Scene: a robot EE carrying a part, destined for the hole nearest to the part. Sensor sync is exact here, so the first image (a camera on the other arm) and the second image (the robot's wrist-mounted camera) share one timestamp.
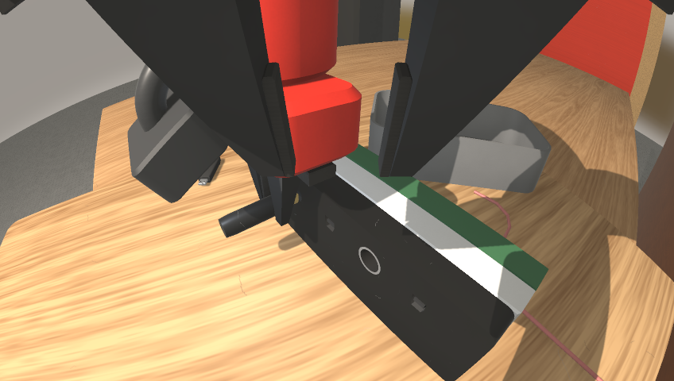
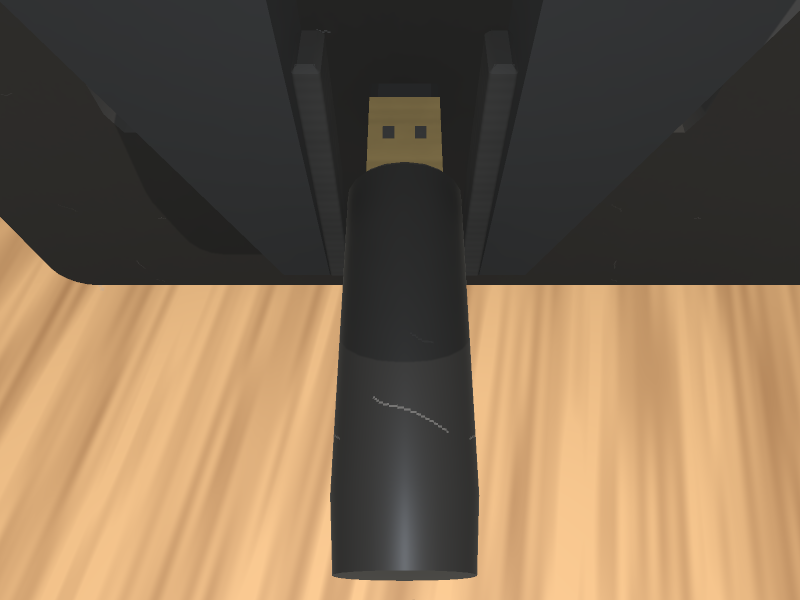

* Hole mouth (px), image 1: (298, 194)
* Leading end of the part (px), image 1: (295, 195)
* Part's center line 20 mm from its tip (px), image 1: (267, 208)
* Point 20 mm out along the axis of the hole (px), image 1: (269, 207)
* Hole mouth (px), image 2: (404, 109)
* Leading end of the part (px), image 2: (404, 119)
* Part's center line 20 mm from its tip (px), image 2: (404, 260)
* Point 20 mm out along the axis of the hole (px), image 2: (404, 245)
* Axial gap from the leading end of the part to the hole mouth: 1.9 mm
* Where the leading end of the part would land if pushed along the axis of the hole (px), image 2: (404, 108)
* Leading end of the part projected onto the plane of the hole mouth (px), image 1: (298, 194)
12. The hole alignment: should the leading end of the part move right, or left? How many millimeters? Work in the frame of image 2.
0.0 mm
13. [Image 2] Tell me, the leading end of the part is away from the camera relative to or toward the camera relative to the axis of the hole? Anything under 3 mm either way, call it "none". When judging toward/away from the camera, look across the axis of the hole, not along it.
none
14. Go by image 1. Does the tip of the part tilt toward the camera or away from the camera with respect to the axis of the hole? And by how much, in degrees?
0°
